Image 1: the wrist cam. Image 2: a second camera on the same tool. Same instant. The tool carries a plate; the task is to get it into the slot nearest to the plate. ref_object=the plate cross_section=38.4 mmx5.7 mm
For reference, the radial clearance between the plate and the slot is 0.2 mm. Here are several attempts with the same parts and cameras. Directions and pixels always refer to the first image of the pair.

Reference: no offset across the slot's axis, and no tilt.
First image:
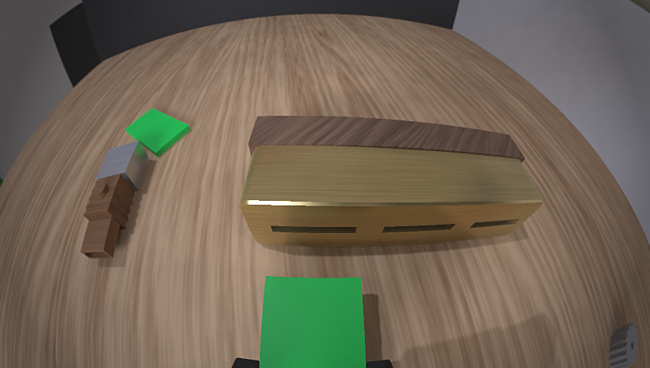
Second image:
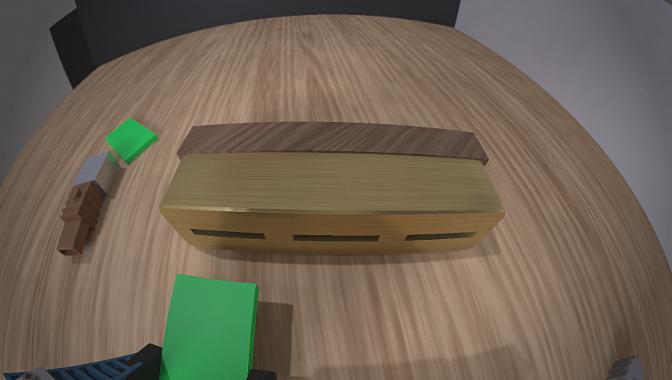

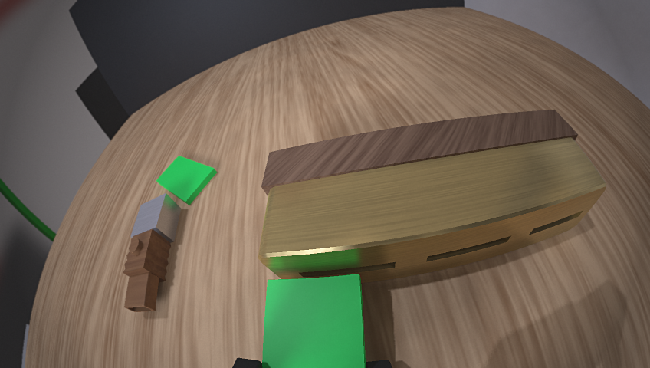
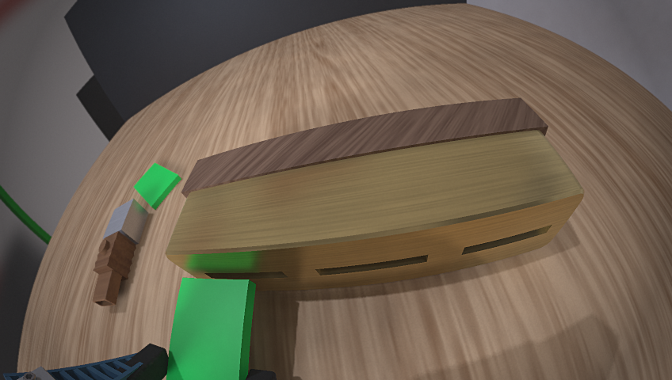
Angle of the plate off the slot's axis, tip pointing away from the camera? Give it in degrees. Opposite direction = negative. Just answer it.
-3
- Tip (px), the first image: [312, 279]
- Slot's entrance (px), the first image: [346, 271]
